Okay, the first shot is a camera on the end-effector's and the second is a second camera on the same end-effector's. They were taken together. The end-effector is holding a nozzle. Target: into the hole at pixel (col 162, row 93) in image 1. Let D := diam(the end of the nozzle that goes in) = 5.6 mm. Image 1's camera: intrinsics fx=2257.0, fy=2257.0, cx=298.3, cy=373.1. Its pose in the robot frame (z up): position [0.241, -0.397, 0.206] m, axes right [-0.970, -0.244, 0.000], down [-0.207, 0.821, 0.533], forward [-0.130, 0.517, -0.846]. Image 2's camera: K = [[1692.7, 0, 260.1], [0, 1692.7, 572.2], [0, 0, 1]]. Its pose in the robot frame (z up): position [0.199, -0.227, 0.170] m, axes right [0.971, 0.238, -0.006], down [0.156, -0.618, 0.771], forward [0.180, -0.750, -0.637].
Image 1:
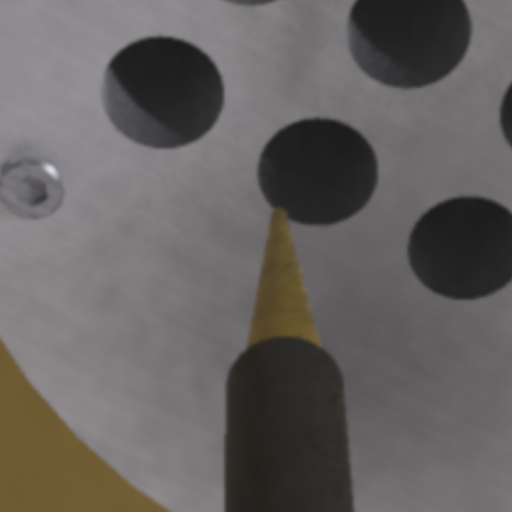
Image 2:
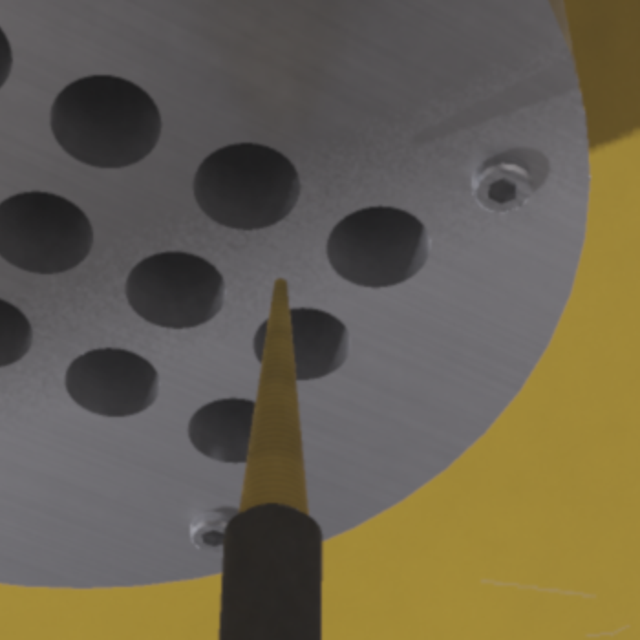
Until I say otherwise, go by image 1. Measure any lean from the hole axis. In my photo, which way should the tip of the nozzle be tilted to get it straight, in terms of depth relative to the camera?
Toward the camera
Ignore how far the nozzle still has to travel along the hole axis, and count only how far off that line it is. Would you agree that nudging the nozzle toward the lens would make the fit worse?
No
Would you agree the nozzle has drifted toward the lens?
No
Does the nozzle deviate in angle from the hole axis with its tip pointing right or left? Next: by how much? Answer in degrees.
left, 1.0 degrees
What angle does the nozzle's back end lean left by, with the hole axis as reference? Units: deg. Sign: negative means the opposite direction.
-1.0
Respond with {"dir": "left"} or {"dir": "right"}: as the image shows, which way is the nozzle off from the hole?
{"dir": "right"}
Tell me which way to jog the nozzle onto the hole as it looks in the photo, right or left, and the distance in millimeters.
Left, 9.4 millimeters
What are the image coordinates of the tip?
[278, 214]
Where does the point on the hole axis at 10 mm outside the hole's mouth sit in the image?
[155, 151]
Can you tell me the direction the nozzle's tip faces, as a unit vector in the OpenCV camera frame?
[-0.02, -0.47, 0.88]
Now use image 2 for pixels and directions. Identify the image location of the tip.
[280, 282]
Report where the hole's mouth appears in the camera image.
[378, 247]
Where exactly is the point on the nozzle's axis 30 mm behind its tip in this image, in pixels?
[272, 567]
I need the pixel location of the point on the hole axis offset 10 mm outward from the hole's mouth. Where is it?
[382, 321]
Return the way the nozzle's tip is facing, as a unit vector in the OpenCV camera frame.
[0.03, -0.81, 0.58]
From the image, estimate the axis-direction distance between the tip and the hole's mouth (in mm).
10.6 mm
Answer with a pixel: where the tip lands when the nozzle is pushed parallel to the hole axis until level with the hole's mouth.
[280, 204]
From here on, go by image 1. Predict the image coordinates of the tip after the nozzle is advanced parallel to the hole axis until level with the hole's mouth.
[279, 150]
